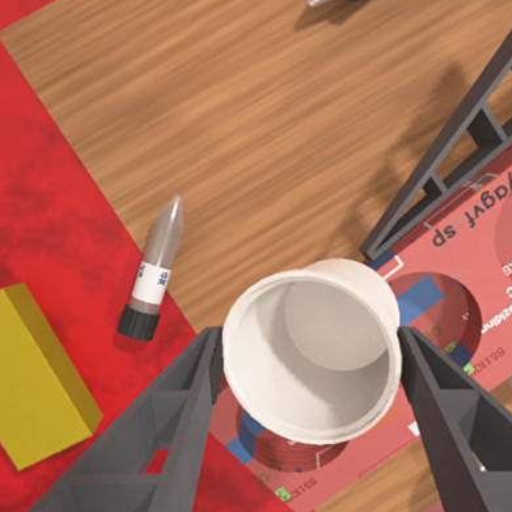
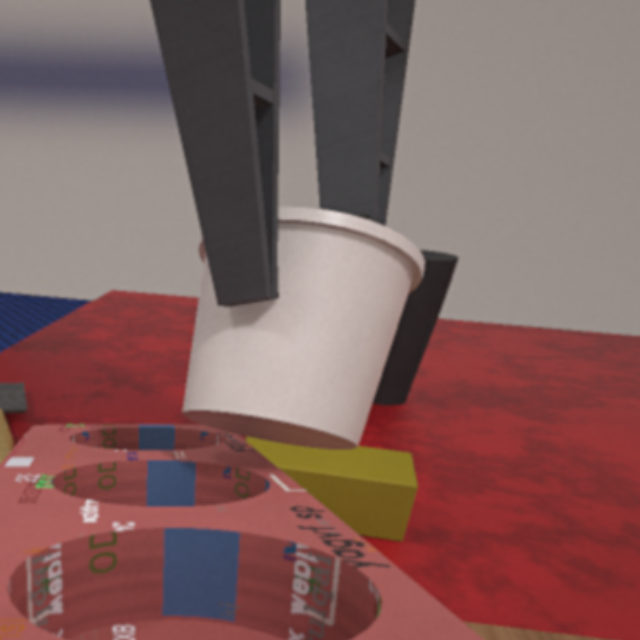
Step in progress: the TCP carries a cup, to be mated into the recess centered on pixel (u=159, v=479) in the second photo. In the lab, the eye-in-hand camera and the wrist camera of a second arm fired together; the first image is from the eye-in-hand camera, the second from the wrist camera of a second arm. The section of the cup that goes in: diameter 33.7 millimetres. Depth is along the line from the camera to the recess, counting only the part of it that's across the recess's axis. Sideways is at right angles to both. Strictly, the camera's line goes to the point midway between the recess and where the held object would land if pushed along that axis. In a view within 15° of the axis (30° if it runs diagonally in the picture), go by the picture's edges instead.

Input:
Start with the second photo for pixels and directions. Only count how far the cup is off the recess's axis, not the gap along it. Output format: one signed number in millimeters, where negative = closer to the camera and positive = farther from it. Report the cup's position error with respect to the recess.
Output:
17.6
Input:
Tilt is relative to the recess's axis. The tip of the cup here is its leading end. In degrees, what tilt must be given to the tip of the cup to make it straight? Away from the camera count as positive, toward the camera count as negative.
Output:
+15°
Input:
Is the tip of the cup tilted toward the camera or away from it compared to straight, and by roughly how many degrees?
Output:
Toward the camera, 15°
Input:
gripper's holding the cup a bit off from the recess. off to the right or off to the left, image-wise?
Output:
to the right
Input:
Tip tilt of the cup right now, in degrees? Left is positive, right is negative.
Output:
+10°
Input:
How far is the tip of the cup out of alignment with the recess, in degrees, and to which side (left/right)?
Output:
10 degrees, left
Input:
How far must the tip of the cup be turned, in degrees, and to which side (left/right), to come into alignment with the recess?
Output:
10 degrees, right
